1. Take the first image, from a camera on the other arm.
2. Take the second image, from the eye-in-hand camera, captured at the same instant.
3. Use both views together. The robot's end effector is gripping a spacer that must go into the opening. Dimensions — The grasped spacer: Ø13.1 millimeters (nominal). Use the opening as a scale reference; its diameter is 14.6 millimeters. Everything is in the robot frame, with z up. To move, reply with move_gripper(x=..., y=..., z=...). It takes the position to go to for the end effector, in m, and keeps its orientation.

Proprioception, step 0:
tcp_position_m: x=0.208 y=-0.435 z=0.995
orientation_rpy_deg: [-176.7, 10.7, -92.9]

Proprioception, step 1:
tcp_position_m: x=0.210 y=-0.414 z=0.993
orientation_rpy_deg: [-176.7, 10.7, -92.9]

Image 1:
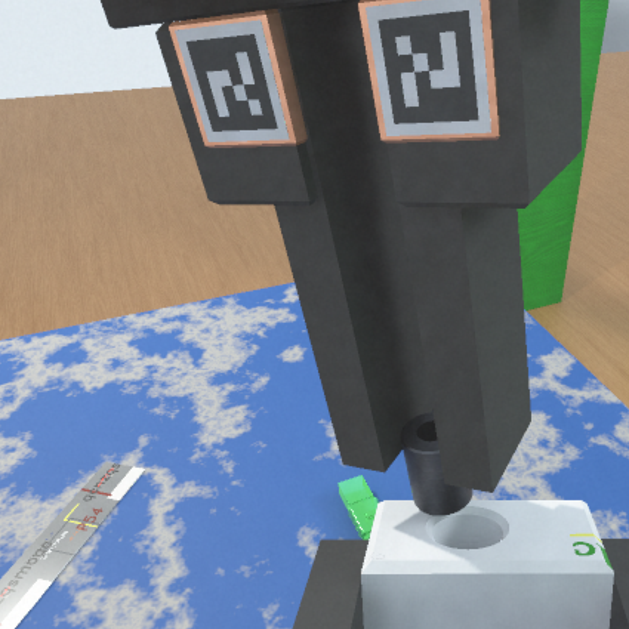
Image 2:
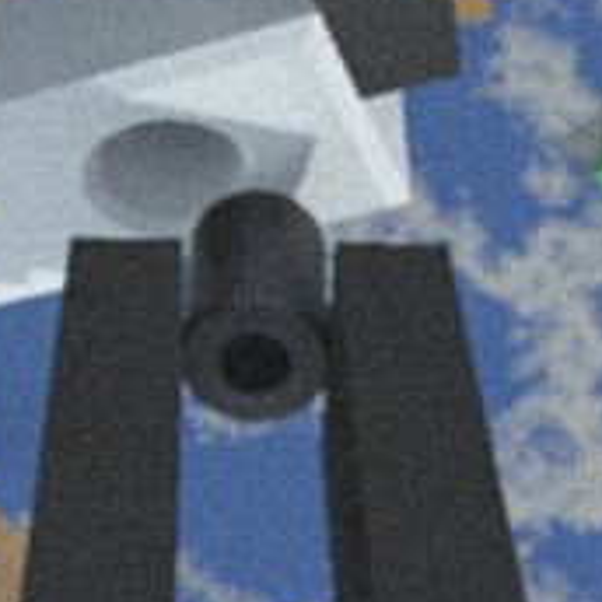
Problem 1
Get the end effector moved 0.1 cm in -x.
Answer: move_gripper(x=0.209, y=-0.414, z=0.993)
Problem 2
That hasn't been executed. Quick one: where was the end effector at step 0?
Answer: x=0.208 y=-0.435 z=0.995
